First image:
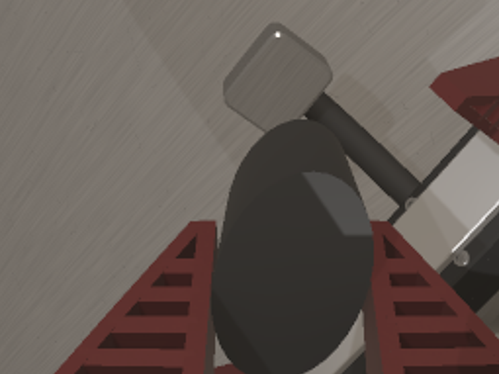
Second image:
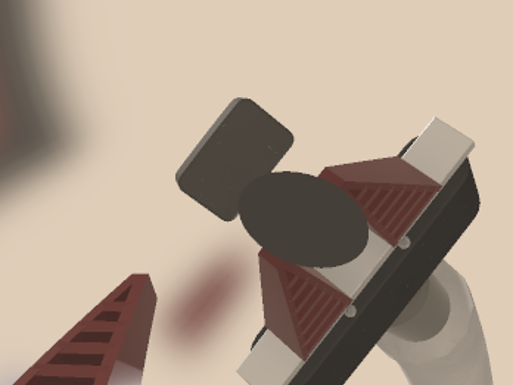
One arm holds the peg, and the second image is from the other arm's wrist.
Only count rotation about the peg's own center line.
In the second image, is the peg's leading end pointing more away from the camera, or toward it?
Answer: toward
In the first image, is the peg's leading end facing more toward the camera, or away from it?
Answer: away
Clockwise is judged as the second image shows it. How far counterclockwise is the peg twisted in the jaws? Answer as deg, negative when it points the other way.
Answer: 17
